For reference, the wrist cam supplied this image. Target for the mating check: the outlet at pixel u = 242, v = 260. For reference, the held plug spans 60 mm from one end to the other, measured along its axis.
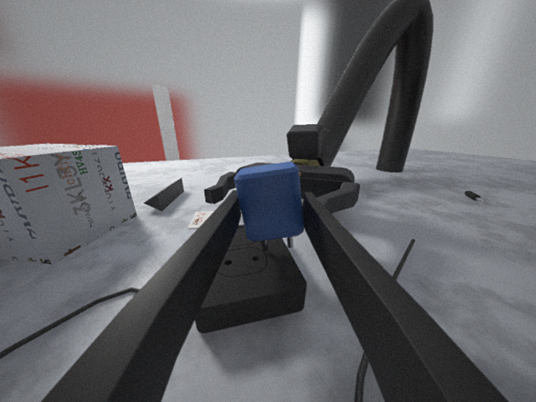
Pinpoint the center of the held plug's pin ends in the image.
(278, 248)
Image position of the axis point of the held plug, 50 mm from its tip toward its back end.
(268, 183)
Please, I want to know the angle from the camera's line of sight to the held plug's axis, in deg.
55°
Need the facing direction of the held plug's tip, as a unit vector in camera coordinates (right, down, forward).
[0.15, 0.92, 0.35]
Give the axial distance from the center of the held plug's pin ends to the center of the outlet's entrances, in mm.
3.8 mm
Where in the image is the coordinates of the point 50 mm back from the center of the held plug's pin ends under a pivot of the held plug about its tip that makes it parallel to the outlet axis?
(280, 183)
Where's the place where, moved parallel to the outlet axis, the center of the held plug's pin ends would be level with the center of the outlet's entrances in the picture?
(277, 252)
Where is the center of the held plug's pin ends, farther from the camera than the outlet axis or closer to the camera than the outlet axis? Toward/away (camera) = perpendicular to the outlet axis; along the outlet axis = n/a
Farther
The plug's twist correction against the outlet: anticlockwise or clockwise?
The twist correction is anticlockwise.
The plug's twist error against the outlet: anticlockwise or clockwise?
The twist error is clockwise.
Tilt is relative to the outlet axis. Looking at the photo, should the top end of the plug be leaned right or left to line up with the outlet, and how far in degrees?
Right, 9°
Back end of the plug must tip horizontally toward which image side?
Right
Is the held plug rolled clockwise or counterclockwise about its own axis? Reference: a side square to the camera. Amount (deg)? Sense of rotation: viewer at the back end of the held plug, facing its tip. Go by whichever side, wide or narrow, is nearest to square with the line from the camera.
Clockwise, 3°
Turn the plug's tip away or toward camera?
away
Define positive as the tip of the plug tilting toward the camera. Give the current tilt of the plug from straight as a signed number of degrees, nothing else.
2
